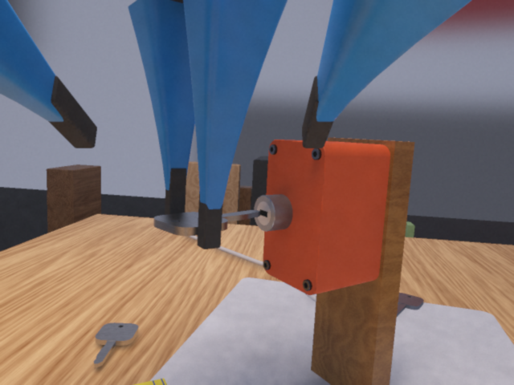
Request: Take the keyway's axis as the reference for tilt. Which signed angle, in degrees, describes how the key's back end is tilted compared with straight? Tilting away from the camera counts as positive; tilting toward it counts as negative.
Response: -10°
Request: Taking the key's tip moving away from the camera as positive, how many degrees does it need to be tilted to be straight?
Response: -10°
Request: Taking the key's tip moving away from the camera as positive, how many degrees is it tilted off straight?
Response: 10°
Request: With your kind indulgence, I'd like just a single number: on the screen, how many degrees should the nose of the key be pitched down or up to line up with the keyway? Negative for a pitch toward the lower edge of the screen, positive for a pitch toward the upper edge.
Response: -2°
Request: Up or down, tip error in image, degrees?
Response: Up 2°
